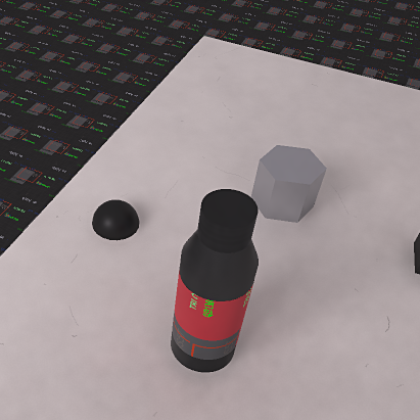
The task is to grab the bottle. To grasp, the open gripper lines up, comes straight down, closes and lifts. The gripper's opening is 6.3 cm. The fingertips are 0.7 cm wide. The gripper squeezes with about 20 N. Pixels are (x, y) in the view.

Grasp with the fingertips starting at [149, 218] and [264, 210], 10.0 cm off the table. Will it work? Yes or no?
No
